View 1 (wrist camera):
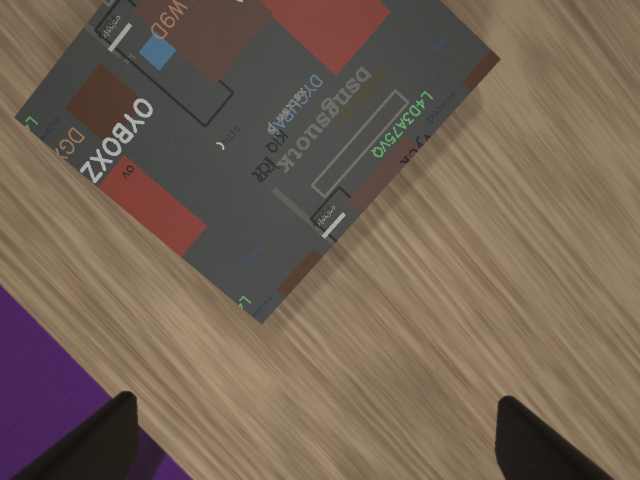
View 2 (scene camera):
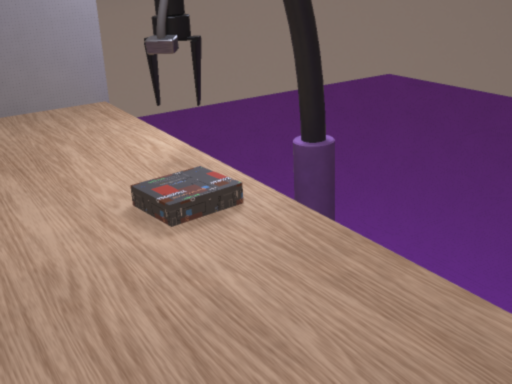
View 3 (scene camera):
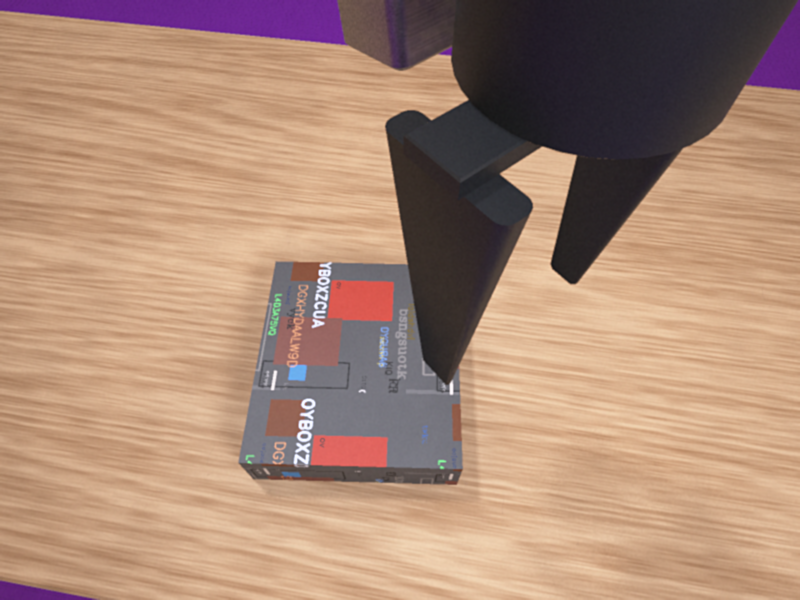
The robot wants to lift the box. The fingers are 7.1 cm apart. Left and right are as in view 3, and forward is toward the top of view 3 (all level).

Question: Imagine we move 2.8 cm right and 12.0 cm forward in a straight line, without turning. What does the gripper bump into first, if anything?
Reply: Nothing
